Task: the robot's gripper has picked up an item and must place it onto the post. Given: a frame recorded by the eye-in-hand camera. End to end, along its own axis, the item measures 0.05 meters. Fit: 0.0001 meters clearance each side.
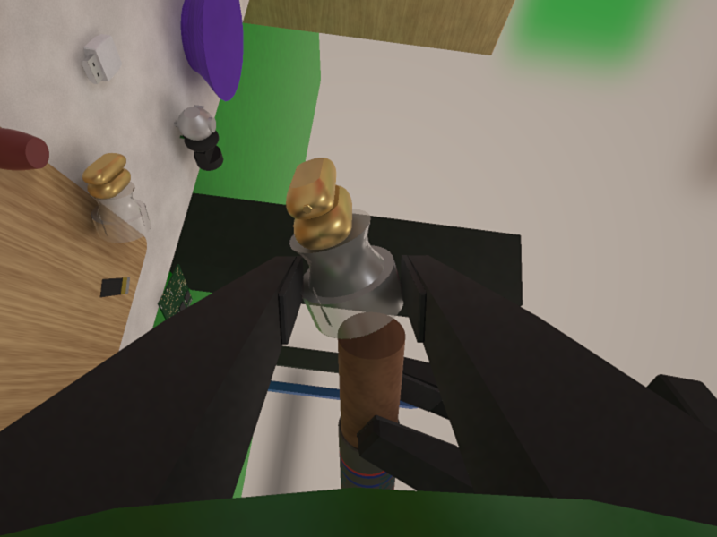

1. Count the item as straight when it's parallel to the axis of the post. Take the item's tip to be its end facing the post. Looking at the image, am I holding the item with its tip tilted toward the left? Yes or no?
No
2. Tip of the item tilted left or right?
Right
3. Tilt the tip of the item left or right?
Left
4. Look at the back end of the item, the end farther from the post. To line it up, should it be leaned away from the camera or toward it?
Toward it
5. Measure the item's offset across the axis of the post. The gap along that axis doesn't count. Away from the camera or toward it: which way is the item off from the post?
away
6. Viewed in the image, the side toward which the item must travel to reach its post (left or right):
Right
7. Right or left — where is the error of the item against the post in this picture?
Left
